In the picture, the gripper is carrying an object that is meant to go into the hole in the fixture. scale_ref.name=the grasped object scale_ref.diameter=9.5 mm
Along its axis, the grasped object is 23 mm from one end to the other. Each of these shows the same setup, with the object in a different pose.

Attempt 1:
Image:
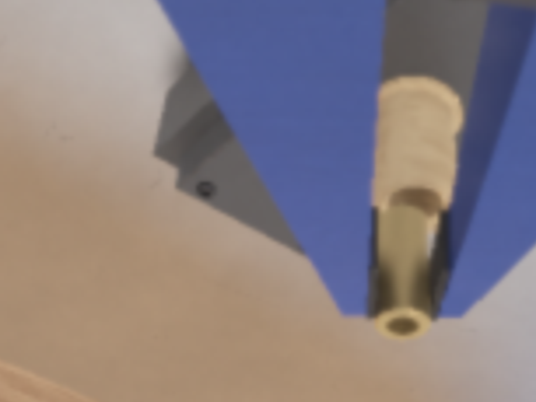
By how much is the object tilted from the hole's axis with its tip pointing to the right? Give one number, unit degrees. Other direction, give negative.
0
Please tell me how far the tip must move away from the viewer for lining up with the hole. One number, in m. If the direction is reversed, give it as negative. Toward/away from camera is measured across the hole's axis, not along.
+0.0052
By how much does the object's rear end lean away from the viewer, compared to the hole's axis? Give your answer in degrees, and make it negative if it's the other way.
0
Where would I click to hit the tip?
[401, 222]
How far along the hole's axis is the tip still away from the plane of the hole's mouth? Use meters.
0.0075 m

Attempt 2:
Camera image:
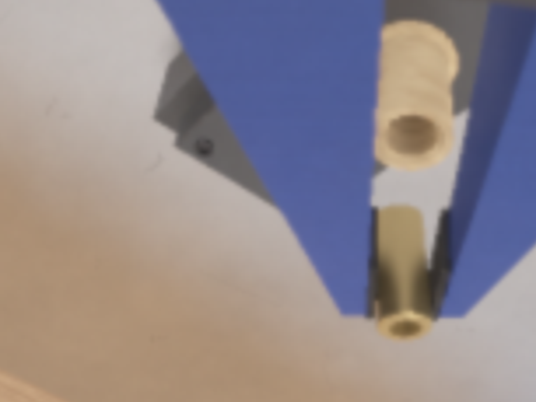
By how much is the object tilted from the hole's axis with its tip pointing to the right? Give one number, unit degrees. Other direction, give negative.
-2
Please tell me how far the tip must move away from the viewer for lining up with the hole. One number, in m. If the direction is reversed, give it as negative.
-0.0028
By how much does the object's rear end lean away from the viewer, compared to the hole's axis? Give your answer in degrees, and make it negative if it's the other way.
+9
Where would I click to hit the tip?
[397, 219]
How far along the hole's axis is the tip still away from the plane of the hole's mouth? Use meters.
0.0193 m

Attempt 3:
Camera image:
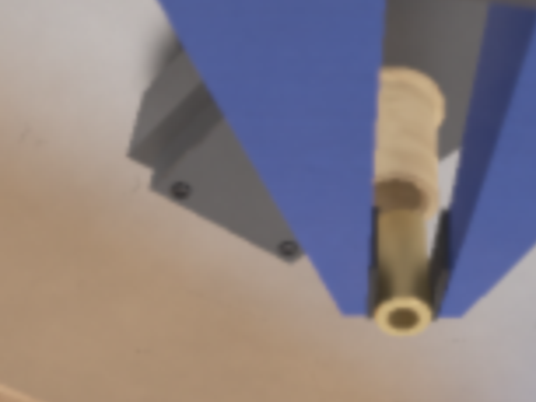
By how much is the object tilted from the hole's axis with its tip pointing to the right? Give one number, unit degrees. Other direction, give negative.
0
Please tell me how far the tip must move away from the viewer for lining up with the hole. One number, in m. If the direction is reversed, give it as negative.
-0.0038
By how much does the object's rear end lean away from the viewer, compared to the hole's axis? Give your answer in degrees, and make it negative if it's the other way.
-8
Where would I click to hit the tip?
[401, 228]
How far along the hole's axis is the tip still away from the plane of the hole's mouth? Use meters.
0.0031 m

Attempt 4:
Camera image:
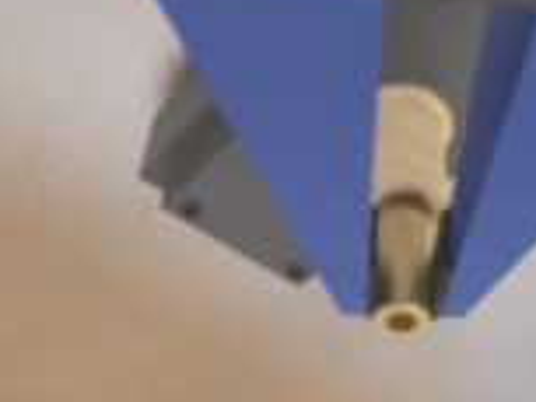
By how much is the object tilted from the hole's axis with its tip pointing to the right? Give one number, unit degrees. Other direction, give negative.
+2
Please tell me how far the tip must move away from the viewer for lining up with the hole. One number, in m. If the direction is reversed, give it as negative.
-0.0001
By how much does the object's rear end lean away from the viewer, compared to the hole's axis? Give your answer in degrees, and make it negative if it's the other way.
0
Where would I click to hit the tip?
[403, 225]
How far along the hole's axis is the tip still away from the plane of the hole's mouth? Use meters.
0.0026 m

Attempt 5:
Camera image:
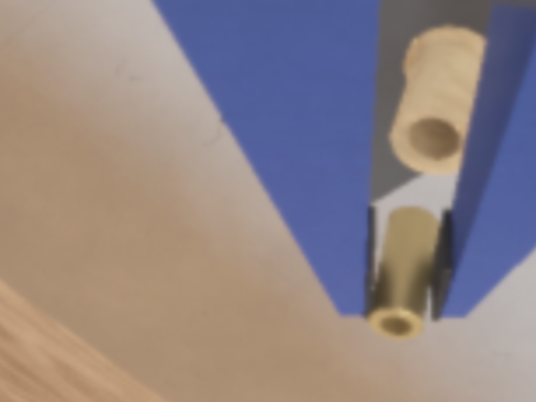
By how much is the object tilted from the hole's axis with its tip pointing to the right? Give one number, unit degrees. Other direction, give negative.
-4
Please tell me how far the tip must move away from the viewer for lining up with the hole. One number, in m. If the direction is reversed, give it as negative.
-0.0045
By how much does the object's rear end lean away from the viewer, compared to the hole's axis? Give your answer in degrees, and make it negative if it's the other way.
+6
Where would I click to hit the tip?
[413, 222]
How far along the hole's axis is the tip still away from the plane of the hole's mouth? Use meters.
0.0184 m

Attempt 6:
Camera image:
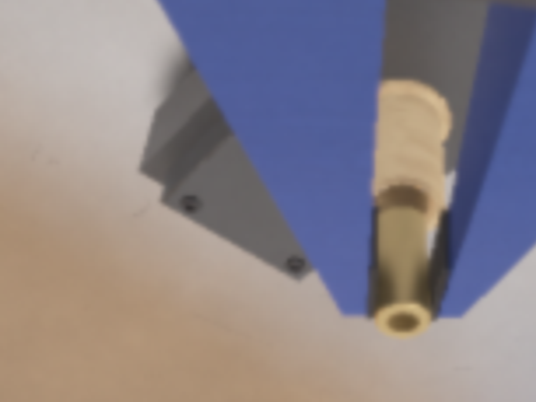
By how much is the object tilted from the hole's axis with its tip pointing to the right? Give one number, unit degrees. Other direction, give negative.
0
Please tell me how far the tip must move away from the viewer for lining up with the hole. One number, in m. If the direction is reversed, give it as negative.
+0.0001
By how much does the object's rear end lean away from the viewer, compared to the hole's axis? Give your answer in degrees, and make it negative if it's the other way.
0
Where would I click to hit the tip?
[401, 225]
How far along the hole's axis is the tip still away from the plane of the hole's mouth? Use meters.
0.0045 m

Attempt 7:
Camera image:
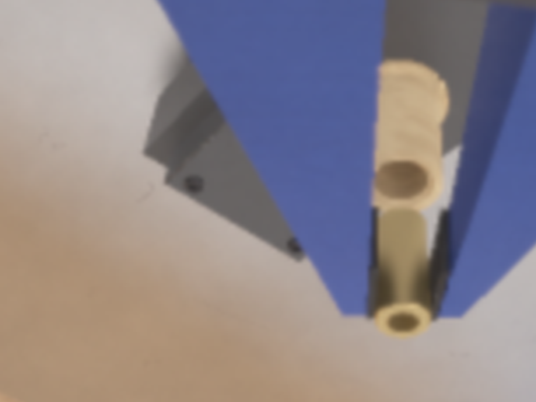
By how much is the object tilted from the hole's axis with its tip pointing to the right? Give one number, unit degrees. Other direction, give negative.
0
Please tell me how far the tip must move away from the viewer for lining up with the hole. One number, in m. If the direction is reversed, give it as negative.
0.0000
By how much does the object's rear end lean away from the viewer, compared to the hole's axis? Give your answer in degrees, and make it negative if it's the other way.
0
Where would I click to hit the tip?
[401, 225]
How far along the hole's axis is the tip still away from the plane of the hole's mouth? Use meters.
0.0112 m

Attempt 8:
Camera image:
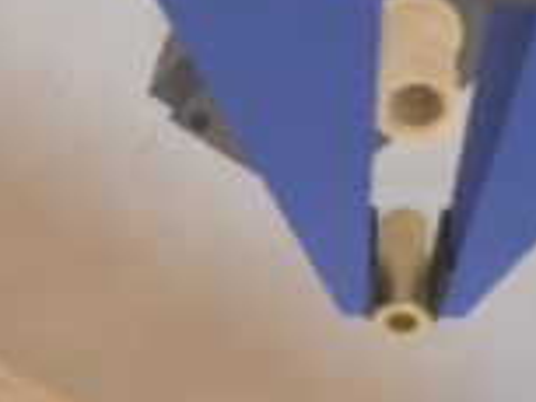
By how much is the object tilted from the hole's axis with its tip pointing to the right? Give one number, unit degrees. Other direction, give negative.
+2
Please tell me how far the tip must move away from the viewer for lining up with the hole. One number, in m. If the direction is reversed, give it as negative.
-0.0126
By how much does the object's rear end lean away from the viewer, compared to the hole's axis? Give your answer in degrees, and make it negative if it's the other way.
0
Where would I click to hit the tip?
[404, 225]
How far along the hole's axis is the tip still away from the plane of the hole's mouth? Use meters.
0.0184 m
